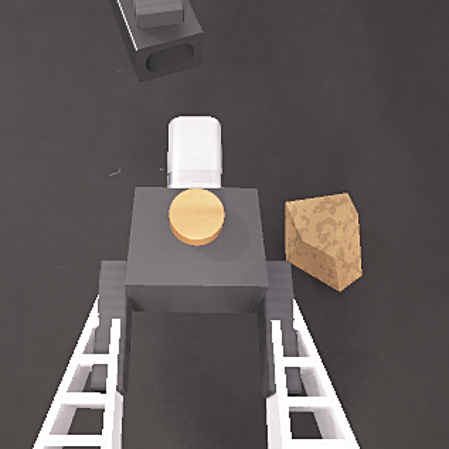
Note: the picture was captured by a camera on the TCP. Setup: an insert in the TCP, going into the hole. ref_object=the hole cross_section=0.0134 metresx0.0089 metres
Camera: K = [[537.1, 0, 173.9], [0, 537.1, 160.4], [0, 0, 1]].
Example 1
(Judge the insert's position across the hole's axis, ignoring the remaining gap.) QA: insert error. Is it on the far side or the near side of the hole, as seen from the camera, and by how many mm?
Far side, 2.0 mm
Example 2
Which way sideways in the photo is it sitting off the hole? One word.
left
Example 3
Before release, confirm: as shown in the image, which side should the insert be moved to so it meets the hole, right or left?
Right
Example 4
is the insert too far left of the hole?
yes
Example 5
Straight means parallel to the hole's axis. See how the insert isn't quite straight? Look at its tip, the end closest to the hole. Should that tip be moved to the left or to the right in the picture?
Left
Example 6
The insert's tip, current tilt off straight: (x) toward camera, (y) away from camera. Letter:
y
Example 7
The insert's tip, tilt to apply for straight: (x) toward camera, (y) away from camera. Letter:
x
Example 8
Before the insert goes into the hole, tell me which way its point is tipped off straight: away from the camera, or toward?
Away
